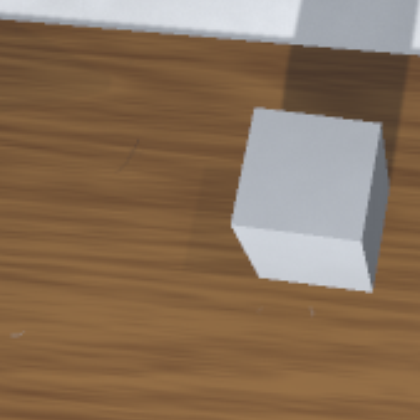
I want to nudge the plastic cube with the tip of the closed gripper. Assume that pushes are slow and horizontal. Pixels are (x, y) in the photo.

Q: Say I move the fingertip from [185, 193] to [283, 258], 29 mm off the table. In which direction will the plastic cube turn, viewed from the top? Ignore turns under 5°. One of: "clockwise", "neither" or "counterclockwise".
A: counterclockwise
